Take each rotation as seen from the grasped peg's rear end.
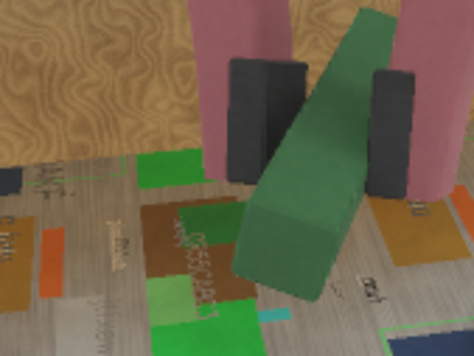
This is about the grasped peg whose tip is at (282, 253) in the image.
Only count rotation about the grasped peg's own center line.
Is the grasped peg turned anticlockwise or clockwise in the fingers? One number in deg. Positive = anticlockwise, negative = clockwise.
+17
